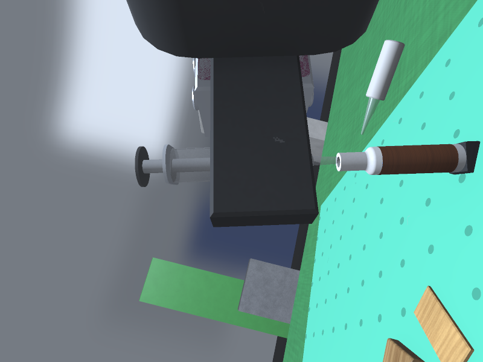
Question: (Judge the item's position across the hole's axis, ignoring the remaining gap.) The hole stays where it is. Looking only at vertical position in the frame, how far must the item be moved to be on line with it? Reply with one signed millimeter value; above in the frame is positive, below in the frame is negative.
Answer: -1.0 mm
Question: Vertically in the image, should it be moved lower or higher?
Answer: Lower
